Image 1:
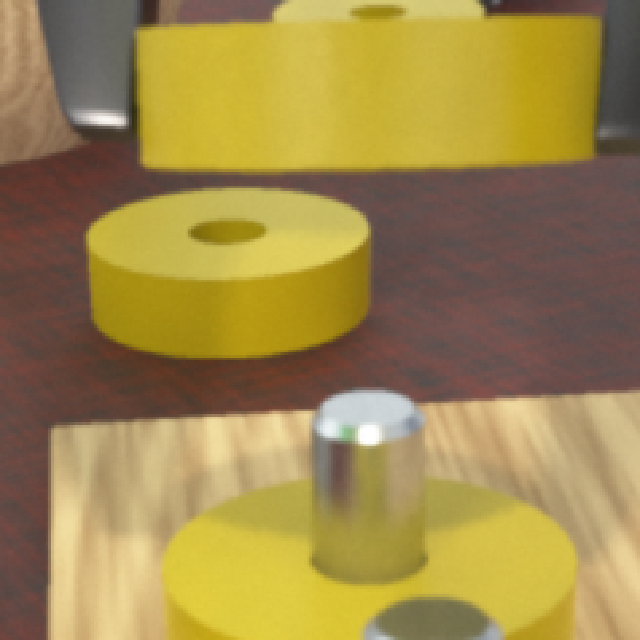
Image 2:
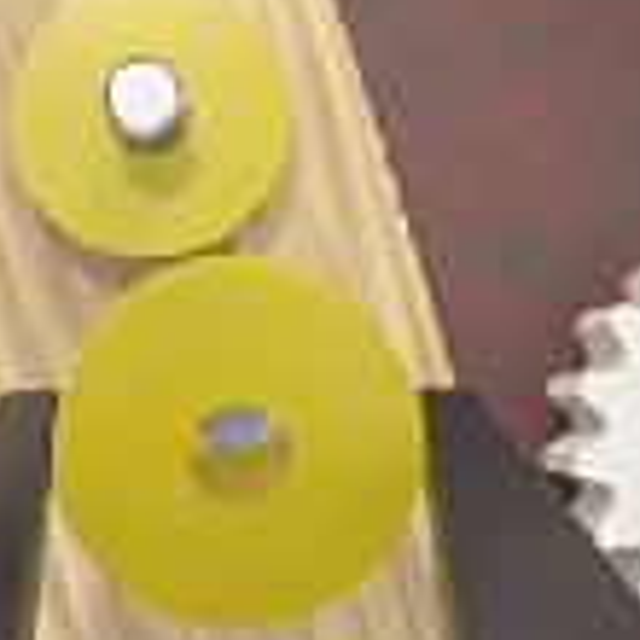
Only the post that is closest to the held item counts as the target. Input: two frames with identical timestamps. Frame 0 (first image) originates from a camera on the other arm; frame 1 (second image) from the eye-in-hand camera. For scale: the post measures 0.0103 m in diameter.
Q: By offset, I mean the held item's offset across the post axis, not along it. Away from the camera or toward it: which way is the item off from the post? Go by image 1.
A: away
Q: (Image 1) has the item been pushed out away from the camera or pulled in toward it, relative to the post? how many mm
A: pushed out away from the camera, 1.9 mm
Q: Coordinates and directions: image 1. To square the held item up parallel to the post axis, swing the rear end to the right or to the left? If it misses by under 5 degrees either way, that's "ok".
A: ok
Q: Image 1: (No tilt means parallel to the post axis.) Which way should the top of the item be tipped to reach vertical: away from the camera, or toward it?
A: toward
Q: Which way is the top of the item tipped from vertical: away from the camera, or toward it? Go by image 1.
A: away
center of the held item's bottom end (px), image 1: (369, 161)
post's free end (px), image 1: (367, 408)
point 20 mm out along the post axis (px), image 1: (365, 184)
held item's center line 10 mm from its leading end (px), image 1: (368, 36)
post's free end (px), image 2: (235, 408)
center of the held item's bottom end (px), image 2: (234, 427)
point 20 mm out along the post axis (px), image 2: (234, 409)
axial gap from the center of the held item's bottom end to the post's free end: 0.0214 m
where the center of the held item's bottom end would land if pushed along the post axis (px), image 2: (235, 423)
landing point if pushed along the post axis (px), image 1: (371, 400)
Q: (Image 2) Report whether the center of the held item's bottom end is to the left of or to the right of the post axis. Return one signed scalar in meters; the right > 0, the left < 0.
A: 0.0000
